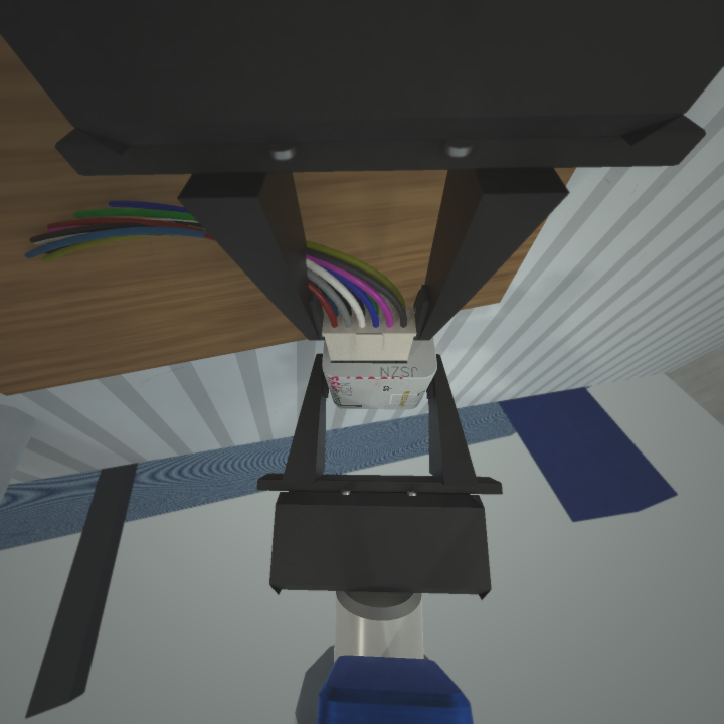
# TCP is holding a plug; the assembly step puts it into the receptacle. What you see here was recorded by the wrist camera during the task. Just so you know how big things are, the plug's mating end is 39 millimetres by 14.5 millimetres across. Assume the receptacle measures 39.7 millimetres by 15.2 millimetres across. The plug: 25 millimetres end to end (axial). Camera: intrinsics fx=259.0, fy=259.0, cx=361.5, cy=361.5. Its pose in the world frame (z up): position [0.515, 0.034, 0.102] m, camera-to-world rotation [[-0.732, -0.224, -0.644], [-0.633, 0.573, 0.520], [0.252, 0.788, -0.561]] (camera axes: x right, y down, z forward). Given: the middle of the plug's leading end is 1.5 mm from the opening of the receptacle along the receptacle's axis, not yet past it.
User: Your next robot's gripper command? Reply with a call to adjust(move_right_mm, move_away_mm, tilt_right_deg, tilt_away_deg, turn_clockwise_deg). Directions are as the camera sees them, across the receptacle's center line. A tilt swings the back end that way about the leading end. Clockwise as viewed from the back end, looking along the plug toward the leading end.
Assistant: adjust(0.0, -0.2, 0, 0, 0)
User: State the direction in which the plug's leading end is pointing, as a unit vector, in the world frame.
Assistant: [-0.69, 0.72, -0.11]
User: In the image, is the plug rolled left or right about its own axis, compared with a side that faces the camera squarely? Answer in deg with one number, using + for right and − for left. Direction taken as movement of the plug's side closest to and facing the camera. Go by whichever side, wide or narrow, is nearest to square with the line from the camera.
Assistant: 0.0
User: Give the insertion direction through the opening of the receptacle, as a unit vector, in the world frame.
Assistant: [-0.68, 0.72, -0.11]
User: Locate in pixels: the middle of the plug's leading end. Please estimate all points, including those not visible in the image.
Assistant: (368, 348)
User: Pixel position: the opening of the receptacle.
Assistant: (368, 350)
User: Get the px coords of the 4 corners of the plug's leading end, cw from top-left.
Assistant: (332, 337), (405, 337), (407, 360), (330, 360)
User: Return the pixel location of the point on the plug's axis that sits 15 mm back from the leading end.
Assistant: (369, 332)
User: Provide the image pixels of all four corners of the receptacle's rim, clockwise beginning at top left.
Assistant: (332, 338), (405, 338), (407, 363), (330, 363)
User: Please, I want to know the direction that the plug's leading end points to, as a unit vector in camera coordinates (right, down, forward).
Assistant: [0.02, 0.48, 0.88]
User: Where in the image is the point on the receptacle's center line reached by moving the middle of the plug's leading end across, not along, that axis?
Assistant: (368, 349)
